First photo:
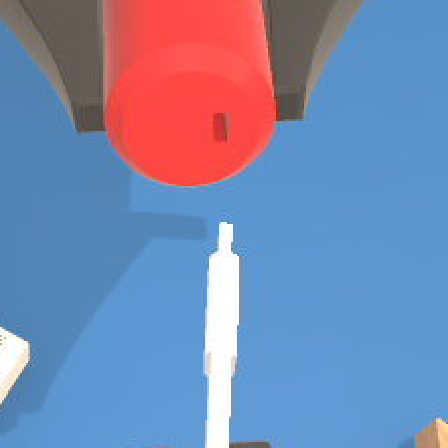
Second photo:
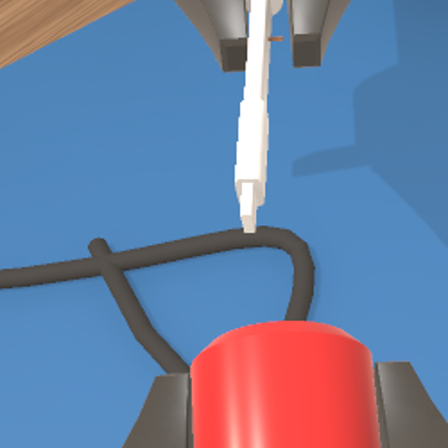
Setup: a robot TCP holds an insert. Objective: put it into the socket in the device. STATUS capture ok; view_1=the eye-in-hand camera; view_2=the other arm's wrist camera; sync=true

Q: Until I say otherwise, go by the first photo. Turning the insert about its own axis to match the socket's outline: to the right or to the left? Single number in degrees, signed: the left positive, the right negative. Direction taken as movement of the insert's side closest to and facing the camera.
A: 4.4
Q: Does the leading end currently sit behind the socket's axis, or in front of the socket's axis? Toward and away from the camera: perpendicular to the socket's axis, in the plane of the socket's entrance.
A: Behind
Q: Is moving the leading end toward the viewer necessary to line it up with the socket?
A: Yes
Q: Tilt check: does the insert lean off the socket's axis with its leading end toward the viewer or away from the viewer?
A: Toward
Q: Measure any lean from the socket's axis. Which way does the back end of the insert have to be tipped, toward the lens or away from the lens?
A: Toward the lens
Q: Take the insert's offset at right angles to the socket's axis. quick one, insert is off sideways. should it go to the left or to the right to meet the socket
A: to the right
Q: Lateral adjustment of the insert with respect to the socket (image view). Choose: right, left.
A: Right
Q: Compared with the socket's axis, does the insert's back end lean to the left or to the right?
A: Left
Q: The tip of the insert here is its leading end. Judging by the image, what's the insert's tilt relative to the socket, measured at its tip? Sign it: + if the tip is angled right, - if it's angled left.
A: 6.0°
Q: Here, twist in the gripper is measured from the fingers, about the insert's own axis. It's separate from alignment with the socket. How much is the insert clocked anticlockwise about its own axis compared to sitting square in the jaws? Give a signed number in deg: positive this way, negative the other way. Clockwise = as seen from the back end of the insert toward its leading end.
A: -4.1
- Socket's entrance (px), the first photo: (219, 128)
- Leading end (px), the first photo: (224, 234)
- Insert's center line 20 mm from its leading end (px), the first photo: (219, 359)
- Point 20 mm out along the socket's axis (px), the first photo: (229, 227)
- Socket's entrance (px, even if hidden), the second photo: (250, 349)
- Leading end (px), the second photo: (247, 224)
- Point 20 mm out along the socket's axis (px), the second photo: (243, 223)
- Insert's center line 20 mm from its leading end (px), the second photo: (254, 118)
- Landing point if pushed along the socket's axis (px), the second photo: (254, 351)
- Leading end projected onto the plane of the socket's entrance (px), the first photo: (215, 133)
